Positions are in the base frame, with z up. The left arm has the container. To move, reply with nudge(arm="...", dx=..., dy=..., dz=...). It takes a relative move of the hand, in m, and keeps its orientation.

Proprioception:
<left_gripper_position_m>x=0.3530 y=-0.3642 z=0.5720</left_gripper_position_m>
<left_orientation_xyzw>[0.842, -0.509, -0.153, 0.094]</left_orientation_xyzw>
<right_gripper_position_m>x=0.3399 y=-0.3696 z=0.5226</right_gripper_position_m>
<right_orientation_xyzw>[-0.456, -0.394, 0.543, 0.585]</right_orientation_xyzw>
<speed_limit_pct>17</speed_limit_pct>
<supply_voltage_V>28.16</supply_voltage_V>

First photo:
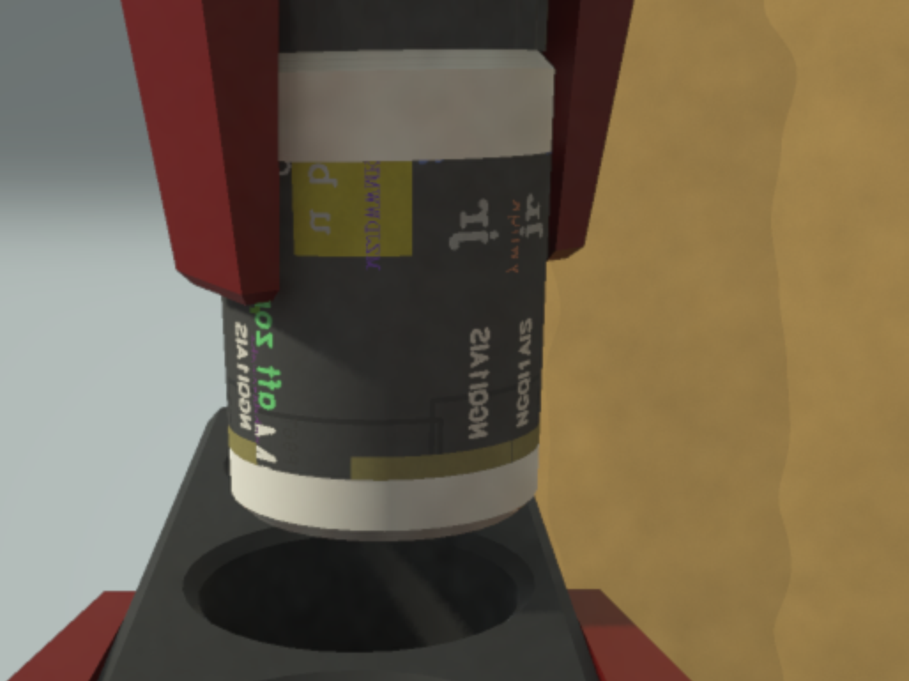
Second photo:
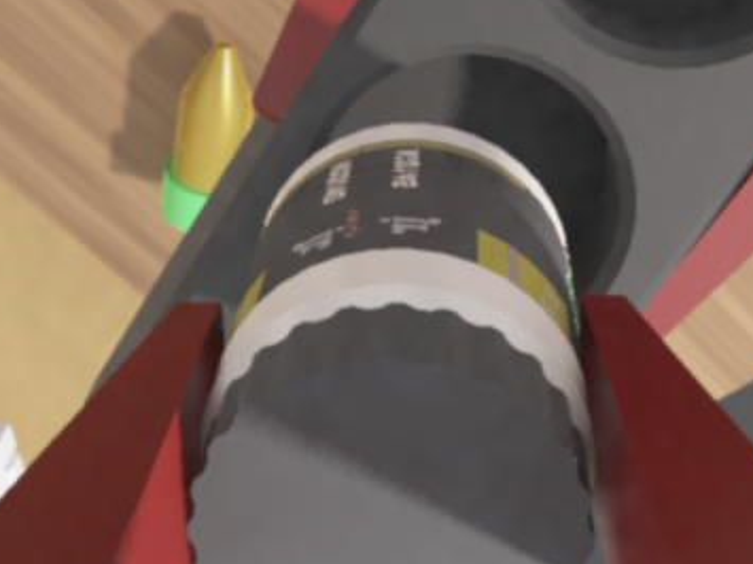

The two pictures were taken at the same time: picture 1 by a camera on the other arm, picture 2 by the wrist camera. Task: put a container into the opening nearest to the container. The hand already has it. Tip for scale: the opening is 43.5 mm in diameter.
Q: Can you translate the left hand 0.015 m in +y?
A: nudge(arm="left", dx=0.0000, dy=0.0150, dz=0.0000)
